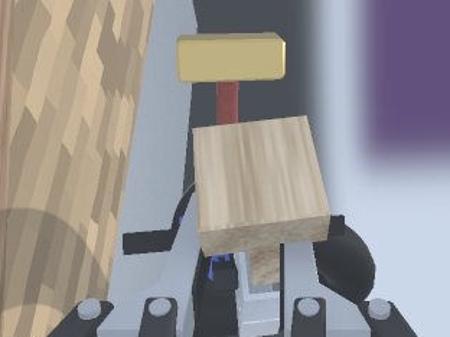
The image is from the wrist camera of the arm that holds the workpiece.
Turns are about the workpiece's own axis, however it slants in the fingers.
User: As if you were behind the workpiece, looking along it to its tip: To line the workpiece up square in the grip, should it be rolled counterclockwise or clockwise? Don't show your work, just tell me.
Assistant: Clockwise
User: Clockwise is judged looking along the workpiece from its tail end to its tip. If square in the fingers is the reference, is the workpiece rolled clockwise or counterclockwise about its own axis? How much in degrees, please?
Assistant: 8 degrees counterclockwise
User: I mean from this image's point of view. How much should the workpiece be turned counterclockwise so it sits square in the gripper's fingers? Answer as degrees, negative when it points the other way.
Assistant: -8
